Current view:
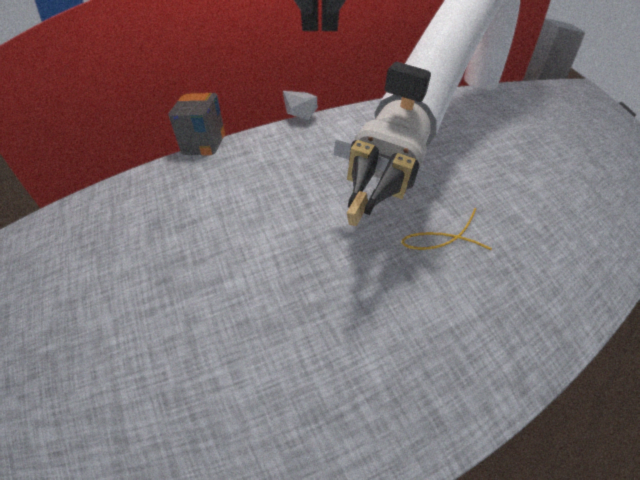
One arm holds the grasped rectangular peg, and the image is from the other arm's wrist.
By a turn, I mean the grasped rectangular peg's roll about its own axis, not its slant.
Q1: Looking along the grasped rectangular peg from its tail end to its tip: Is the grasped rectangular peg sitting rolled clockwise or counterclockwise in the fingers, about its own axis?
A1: Clockwise
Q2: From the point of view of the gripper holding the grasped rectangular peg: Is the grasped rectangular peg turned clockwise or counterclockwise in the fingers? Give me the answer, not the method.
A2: Clockwise
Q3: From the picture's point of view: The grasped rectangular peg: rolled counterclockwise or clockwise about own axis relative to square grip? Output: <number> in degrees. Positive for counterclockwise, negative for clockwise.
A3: 16.1
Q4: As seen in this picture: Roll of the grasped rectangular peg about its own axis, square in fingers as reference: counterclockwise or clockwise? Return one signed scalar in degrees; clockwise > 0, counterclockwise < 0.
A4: -16.1
